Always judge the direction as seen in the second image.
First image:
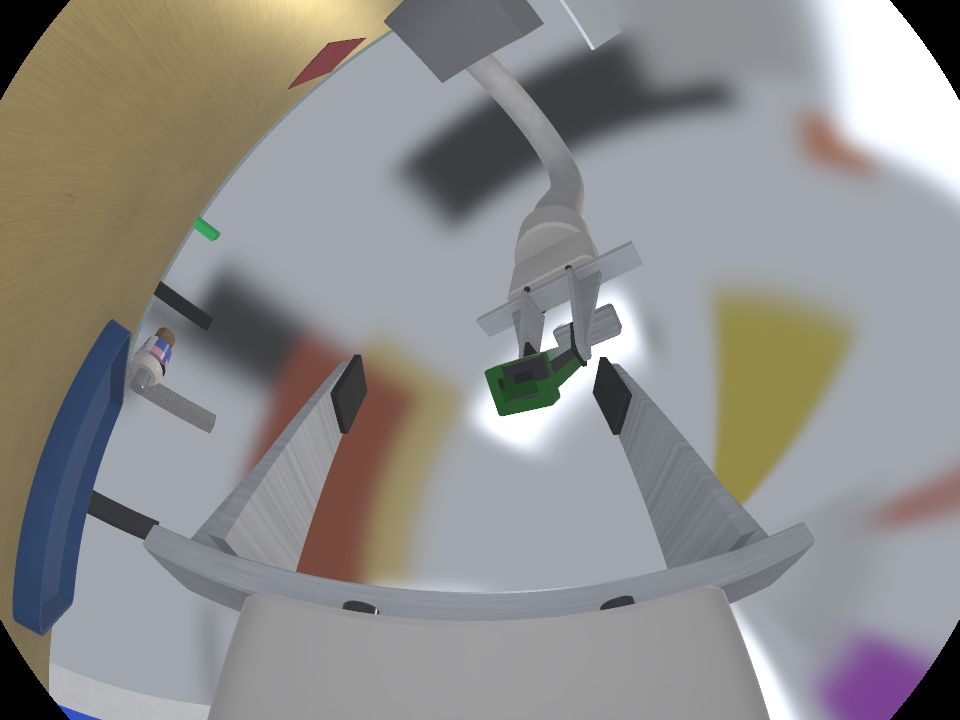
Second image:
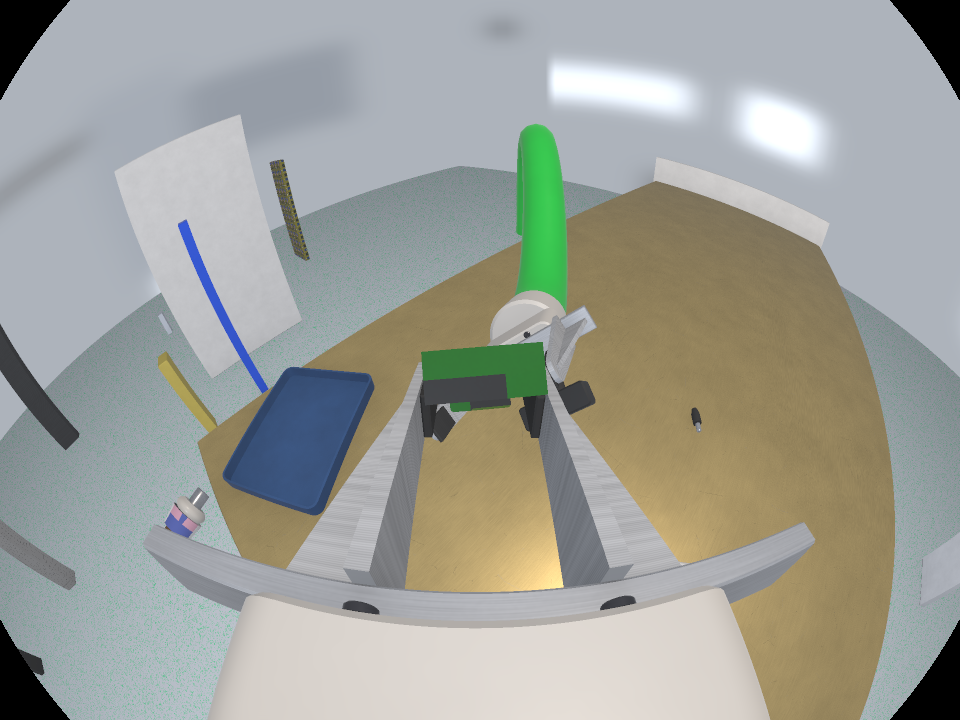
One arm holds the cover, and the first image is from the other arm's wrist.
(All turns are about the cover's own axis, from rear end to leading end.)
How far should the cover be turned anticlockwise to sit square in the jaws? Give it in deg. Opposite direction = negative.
-5
